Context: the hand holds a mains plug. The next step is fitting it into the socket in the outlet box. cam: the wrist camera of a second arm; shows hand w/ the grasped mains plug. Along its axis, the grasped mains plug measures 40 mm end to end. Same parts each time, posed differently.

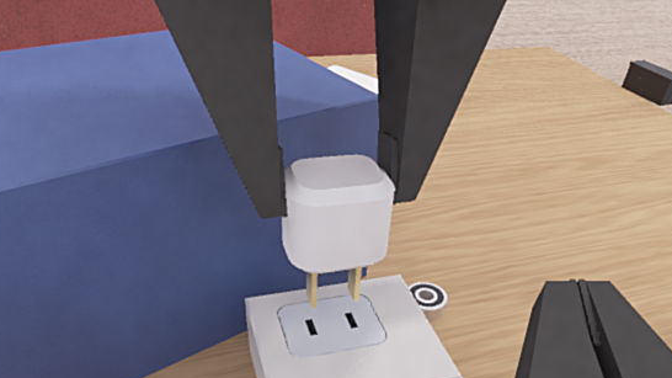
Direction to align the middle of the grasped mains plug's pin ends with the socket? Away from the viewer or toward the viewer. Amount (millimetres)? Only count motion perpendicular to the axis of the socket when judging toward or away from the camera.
0 mm

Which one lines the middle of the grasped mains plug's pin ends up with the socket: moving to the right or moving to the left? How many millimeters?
0 mm

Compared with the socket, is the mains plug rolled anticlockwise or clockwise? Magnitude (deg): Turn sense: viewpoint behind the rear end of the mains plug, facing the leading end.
0°

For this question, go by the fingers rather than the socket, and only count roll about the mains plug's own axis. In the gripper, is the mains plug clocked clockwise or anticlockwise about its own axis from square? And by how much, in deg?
0°
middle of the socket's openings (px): (331, 323)
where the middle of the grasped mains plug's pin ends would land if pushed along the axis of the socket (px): (331, 323)
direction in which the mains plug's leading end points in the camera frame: [-0.07, 0.73, 0.68]

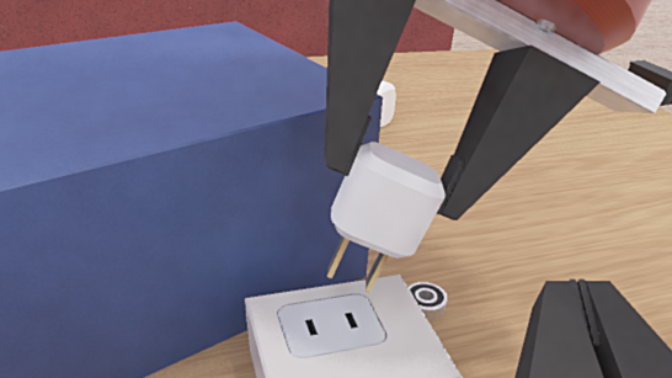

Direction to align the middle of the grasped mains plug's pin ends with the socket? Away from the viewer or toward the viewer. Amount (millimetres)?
12 mm toward

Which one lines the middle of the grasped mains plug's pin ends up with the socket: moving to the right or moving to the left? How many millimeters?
5 mm left

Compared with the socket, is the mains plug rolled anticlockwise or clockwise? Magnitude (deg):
20° clockwise

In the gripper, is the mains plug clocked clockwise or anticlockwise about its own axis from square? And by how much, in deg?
1° clockwise
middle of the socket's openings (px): (331, 323)
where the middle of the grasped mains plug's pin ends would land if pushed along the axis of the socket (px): (347, 299)
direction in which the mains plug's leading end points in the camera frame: [-0.40, 0.76, 0.52]

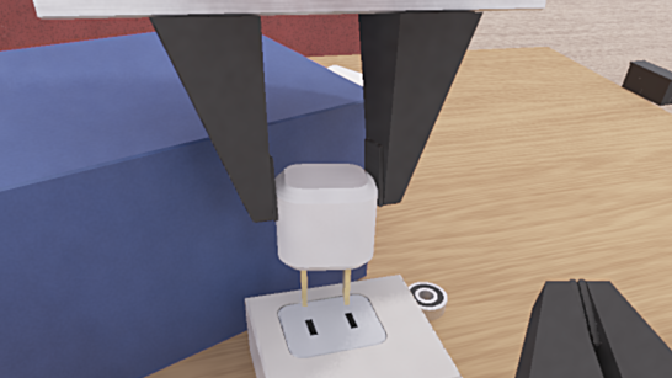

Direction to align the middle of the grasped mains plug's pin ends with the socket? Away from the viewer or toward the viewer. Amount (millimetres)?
6 mm toward

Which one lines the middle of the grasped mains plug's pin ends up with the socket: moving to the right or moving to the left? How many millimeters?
2 mm right

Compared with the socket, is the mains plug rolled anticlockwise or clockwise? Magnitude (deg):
11° clockwise

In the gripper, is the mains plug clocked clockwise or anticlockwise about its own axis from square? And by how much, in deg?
13° clockwise
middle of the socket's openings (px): (331, 323)
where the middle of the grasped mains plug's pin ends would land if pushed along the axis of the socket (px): (324, 310)
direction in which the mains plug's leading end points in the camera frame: [-0.05, 0.78, 0.63]

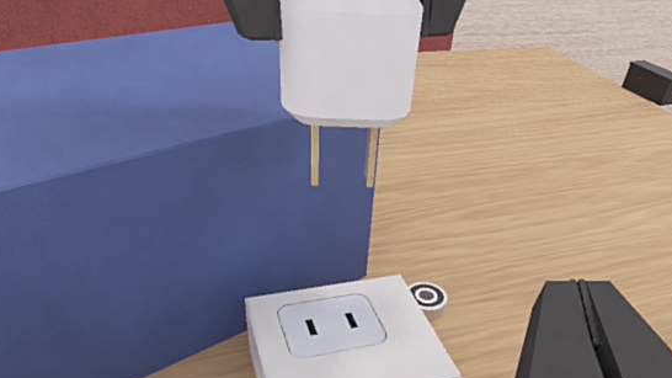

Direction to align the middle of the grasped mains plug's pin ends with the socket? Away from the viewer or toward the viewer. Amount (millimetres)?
5 mm away

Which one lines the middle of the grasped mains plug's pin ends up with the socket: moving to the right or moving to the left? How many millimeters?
1 mm left

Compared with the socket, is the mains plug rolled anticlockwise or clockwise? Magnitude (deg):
14° clockwise
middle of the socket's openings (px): (331, 323)
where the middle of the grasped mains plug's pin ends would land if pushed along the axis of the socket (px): (334, 334)
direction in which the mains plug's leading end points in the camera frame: [-0.07, 0.73, 0.68]

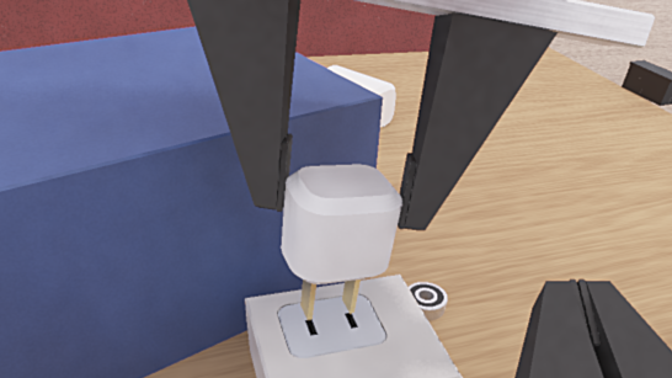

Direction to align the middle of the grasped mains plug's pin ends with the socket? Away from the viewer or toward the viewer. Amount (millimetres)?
5 mm away

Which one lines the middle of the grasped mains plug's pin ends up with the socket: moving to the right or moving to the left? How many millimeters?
1 mm right

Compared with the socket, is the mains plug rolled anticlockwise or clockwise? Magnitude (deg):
4° anticlockwise

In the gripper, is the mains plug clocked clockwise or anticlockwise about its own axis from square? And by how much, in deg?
24° anticlockwise
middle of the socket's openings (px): (331, 323)
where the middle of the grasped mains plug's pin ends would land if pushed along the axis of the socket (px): (326, 335)
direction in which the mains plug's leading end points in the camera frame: [-0.15, 0.74, 0.66]

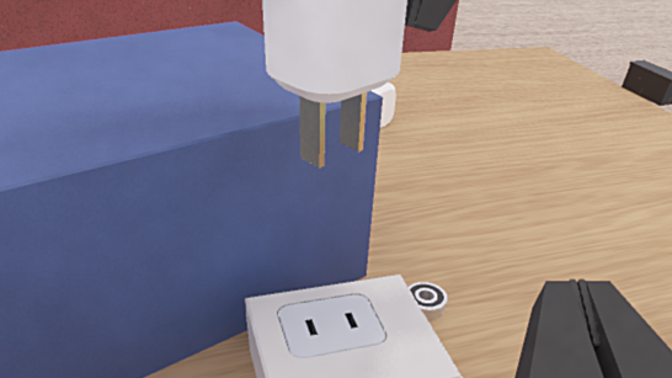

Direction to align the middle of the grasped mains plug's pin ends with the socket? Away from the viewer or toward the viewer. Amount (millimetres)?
2 mm away

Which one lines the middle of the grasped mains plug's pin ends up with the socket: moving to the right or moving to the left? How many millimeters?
1 mm right

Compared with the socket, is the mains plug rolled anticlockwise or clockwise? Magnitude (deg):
29° anticlockwise
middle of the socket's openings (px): (331, 323)
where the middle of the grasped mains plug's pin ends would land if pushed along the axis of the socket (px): (326, 327)
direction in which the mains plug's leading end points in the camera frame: [-0.06, 0.73, 0.68]
